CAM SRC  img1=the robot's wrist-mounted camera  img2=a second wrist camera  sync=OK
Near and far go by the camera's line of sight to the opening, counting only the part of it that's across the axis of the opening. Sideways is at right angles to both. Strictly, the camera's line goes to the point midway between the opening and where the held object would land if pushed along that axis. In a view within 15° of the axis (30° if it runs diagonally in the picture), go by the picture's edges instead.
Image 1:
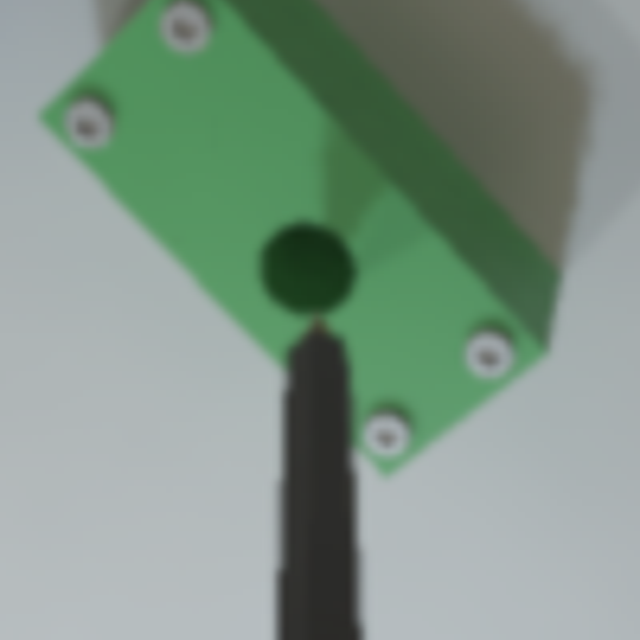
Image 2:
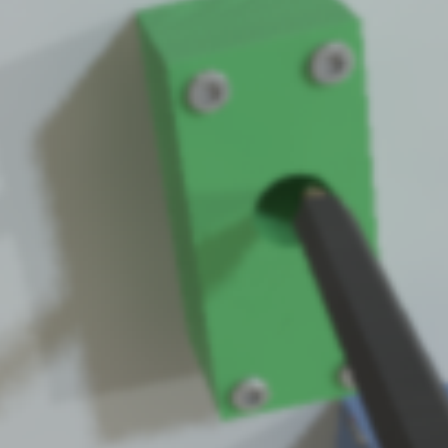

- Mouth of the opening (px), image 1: (307,270)
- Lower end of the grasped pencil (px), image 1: (318,318)
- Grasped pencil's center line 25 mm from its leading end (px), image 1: (318,396)
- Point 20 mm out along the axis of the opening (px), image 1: (277,326)
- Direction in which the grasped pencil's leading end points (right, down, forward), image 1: [0.03, -0.51, 0.86]
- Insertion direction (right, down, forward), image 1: [0.21, -0.50, 0.84]
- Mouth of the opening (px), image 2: (294,210)
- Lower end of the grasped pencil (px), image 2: (310,190)
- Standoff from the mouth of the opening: 4.3 mm
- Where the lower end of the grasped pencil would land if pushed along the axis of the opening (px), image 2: (302,180)
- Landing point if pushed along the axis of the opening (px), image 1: (324,306)
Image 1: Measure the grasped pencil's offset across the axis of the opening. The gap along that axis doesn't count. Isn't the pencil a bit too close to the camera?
No
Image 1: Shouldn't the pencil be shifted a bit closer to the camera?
Yes
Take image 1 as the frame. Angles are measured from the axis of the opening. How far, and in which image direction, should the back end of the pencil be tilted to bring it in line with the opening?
9.6° to the left
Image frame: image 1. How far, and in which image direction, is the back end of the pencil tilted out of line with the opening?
9.6° to the right
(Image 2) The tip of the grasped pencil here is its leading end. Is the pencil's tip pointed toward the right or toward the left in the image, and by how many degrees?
Toward the right, 9.0°
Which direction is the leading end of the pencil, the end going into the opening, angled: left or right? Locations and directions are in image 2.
right
